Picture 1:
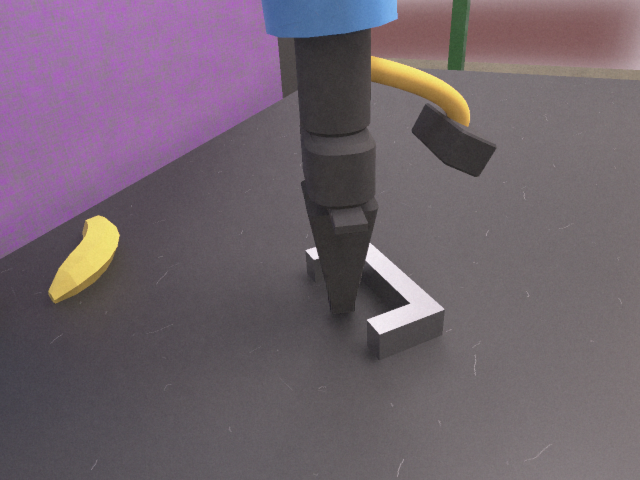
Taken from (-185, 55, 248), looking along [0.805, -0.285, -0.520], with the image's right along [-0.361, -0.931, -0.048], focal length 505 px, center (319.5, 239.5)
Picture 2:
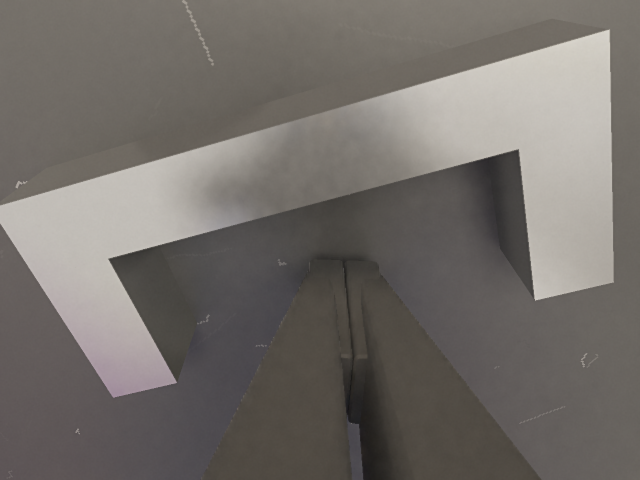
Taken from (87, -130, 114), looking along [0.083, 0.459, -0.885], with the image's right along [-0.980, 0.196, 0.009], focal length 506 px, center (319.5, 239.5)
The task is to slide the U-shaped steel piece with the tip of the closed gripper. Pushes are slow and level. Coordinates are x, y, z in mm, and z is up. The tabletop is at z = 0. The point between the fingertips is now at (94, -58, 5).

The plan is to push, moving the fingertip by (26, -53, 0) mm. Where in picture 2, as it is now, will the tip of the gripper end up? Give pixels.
(177, 109)

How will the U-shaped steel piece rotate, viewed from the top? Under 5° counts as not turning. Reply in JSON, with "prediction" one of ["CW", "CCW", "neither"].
{"prediction": "CW"}
